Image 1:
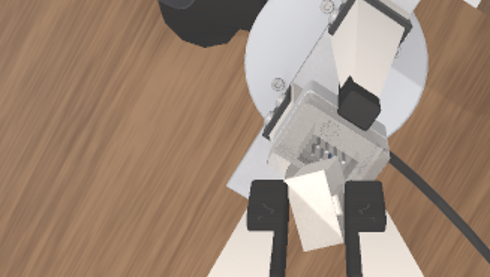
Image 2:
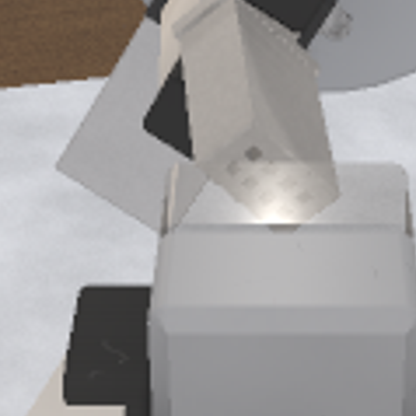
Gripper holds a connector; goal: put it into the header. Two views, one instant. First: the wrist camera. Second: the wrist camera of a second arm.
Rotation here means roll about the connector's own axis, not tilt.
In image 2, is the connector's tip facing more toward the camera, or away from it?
Toward
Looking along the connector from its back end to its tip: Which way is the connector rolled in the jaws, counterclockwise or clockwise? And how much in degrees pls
Counterclockwise, 15.9 degrees
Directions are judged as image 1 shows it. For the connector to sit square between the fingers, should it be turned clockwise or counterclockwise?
Clockwise
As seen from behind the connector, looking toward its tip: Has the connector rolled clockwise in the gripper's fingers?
No
